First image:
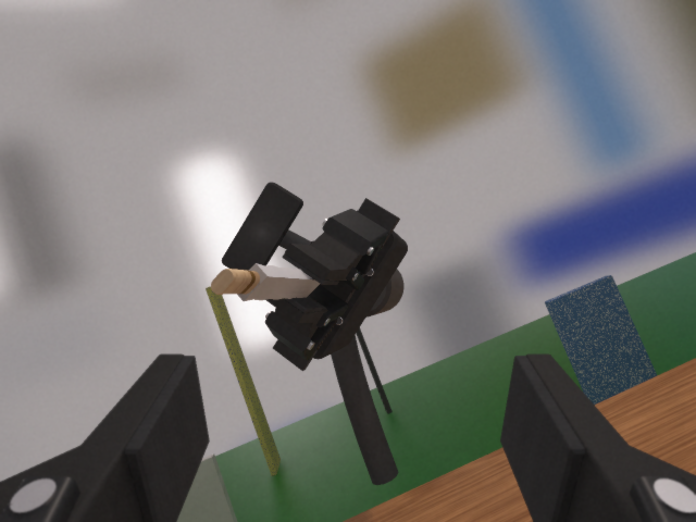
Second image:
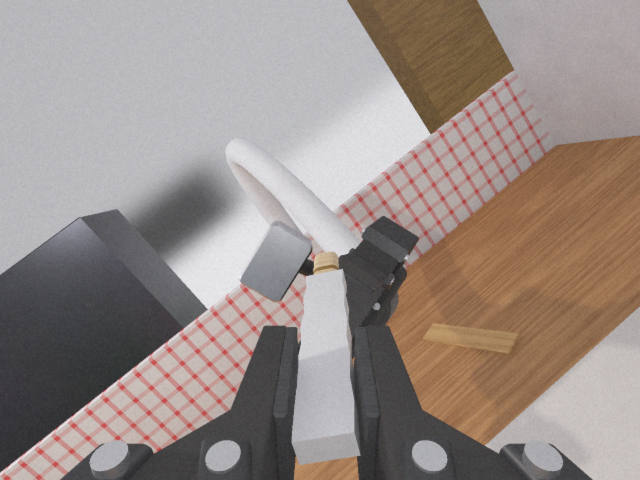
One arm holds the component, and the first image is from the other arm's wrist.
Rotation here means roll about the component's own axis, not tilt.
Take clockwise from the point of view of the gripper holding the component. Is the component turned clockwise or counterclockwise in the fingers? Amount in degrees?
13 degrees counterclockwise
